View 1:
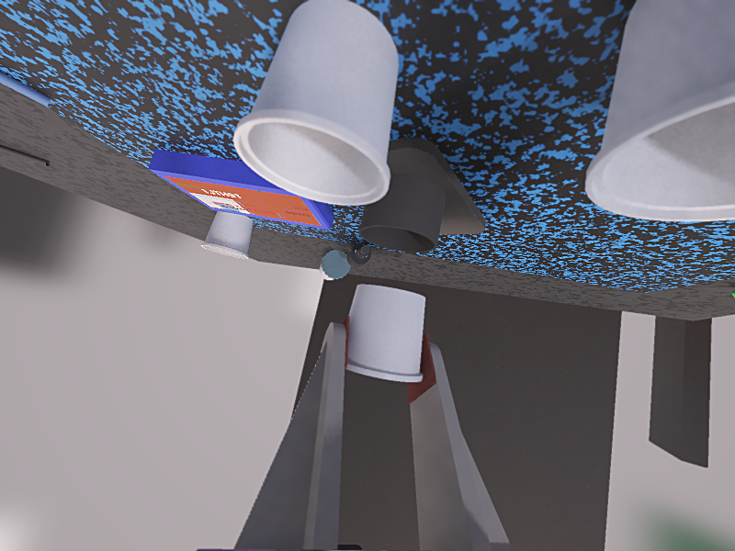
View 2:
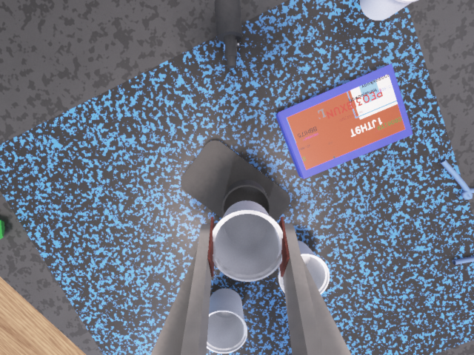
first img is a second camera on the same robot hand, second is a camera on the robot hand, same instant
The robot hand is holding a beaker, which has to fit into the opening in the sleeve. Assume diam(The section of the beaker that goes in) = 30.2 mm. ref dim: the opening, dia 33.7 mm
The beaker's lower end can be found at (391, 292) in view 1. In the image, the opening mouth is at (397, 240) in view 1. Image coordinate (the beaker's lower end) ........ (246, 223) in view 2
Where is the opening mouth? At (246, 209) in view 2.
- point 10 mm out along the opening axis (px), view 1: (393, 261)
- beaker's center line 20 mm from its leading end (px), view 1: (382, 337)
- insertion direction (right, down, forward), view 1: [0.21, -0.97, 0.15]
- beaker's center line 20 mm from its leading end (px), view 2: (246, 236)
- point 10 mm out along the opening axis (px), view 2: (247, 213)
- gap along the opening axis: 24 mm
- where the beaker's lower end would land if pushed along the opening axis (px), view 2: (245, 212)
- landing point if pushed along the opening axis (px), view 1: (401, 240)
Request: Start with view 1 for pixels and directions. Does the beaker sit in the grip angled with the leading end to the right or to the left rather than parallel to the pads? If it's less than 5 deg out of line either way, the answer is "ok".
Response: ok
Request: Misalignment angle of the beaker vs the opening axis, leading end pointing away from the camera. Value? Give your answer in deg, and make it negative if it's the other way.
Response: -0.4
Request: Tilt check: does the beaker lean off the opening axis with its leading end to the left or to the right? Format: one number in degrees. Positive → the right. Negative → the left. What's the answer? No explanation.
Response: -0.9
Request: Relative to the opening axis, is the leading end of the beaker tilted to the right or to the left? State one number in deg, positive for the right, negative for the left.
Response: -0.9
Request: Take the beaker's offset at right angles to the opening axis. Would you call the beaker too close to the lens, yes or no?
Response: Yes
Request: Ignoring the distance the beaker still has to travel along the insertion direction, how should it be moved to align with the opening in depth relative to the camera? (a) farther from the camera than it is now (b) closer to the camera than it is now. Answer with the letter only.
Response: a
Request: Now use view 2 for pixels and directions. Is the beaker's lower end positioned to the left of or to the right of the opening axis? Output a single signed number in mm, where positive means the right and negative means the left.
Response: -1
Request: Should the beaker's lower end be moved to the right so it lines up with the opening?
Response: yes
